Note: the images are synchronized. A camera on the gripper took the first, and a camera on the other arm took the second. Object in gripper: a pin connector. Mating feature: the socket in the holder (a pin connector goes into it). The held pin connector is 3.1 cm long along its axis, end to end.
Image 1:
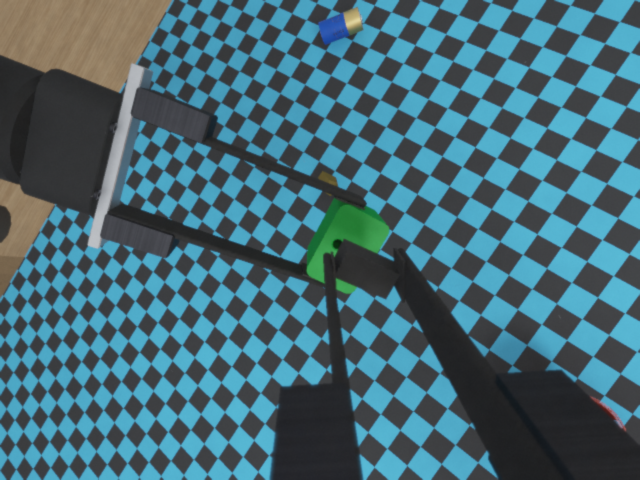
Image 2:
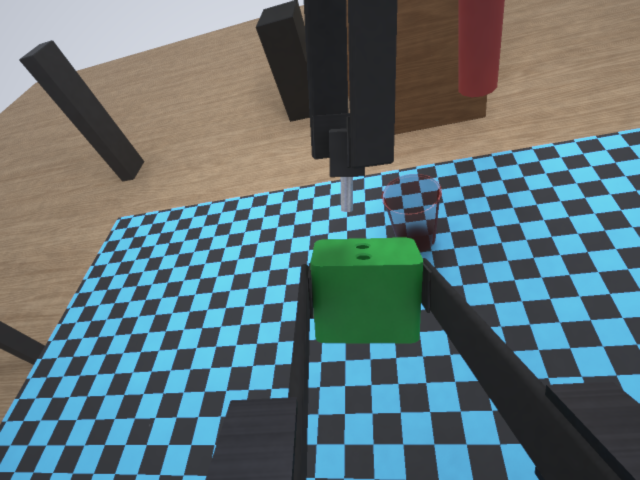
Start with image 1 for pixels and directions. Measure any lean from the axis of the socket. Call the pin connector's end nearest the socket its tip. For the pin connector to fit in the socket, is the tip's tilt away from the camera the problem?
No
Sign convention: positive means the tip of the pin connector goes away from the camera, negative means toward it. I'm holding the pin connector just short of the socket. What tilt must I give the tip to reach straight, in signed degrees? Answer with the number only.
2
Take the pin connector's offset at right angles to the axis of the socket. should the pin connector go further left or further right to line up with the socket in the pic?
further left
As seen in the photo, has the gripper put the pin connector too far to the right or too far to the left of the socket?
It has put it too far to the right.
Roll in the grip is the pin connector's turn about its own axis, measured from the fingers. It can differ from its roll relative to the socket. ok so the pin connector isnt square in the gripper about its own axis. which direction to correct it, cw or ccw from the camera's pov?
ccw
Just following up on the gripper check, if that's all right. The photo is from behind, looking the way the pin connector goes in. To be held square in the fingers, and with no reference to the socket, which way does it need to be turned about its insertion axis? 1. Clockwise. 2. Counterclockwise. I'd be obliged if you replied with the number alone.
2
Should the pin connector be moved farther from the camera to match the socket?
Yes
